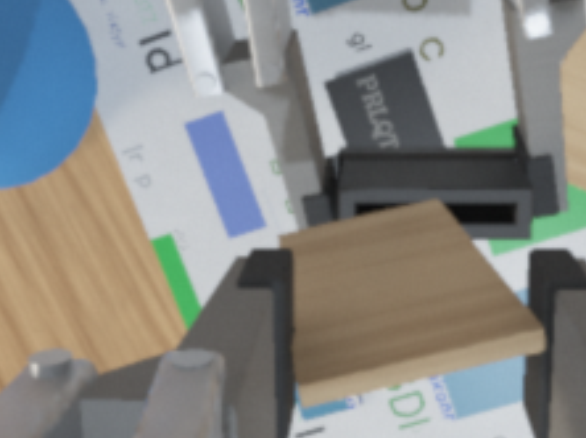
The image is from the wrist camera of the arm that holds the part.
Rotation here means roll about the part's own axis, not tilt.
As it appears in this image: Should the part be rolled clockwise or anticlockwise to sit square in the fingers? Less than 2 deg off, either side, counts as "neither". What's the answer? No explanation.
clockwise

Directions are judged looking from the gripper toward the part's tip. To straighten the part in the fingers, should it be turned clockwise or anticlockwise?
clockwise

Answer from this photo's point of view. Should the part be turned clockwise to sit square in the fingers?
yes
